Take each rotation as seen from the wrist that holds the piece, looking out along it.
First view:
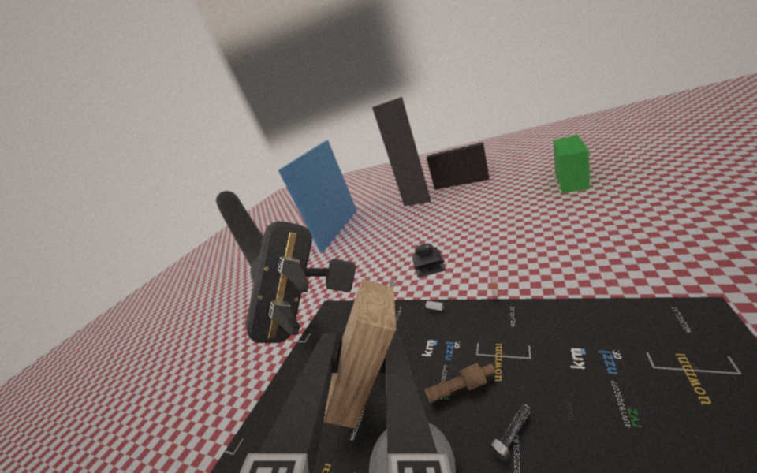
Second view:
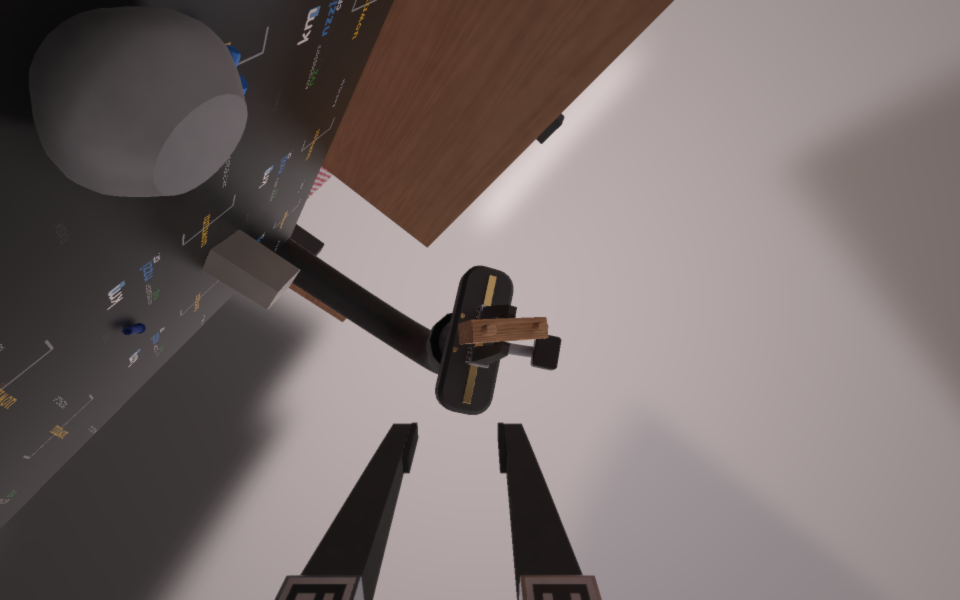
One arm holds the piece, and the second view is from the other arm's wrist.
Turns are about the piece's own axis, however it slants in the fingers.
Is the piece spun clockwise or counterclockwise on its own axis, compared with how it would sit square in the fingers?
clockwise
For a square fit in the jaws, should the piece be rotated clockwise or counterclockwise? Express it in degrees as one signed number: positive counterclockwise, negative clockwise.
17
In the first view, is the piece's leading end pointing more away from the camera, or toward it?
away
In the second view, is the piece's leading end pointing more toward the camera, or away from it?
toward
